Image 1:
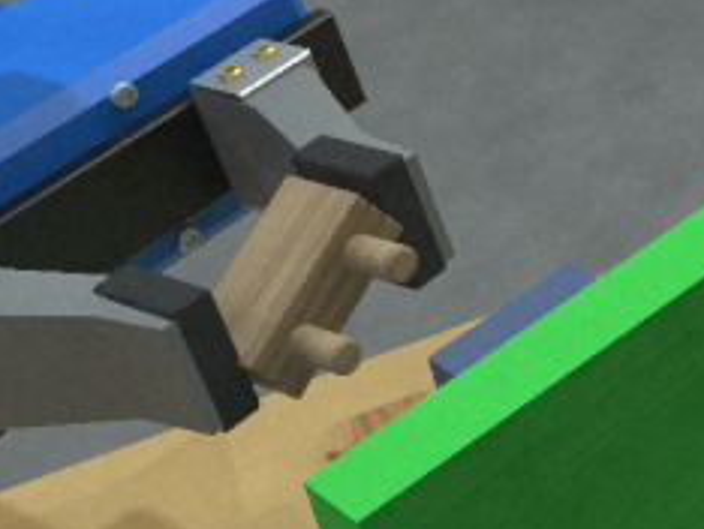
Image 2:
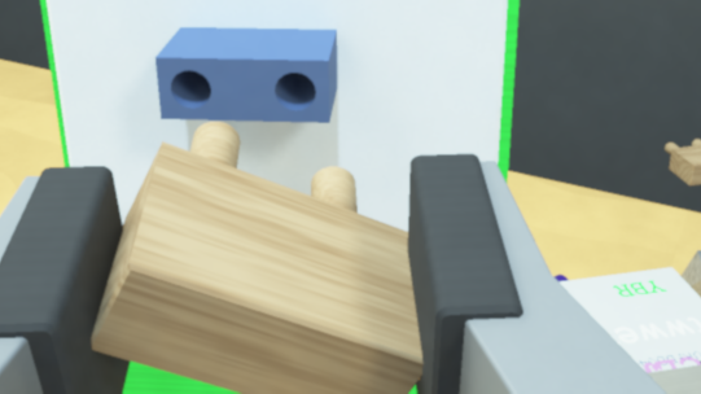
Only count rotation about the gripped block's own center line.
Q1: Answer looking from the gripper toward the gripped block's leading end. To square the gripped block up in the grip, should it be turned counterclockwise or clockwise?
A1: Counterclockwise
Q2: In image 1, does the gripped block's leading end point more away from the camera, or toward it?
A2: Toward
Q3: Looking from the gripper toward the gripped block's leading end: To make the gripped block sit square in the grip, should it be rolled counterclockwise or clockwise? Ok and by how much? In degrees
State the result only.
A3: Counterclockwise, 28°
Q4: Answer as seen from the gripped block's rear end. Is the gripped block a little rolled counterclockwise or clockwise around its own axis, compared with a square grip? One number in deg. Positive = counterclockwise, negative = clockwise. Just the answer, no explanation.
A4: -28
